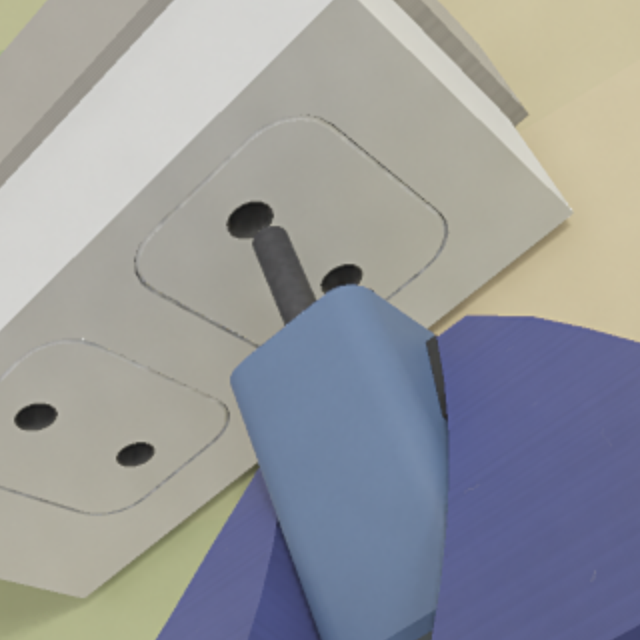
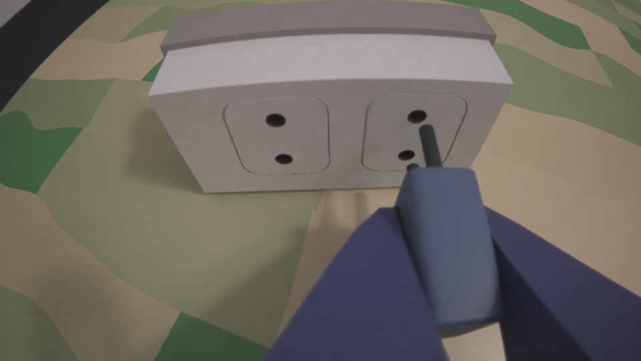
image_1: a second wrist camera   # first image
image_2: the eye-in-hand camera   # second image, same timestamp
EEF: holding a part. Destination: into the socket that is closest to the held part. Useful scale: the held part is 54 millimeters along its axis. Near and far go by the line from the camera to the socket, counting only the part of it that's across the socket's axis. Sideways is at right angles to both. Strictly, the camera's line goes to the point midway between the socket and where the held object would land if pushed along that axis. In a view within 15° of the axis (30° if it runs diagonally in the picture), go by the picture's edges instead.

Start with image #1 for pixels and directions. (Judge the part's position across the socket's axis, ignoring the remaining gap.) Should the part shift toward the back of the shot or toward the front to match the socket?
Toward the back
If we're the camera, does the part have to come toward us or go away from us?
away from us
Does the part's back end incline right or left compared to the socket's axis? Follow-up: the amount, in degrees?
1.1° left
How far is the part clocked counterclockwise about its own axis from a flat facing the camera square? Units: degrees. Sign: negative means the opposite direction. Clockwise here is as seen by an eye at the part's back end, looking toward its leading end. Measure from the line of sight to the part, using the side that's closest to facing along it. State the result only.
21.7
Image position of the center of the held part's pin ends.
(315, 268)
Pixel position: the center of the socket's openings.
(298, 251)
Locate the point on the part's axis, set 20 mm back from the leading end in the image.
(371, 392)
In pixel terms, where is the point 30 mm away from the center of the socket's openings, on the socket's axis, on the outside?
(384, 434)
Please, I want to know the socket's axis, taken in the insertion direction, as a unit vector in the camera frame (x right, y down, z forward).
[-0.29, -0.77, 0.56]
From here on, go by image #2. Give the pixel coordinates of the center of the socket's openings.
(411, 137)
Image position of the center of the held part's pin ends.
(418, 148)
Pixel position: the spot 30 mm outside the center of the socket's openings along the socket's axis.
(428, 225)
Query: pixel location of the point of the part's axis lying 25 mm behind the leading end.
(432, 223)
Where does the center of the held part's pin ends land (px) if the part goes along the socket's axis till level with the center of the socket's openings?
(416, 136)
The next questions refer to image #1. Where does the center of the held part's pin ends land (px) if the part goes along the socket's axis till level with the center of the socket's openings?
(303, 243)
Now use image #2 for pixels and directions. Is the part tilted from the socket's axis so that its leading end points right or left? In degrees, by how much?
1.3° right
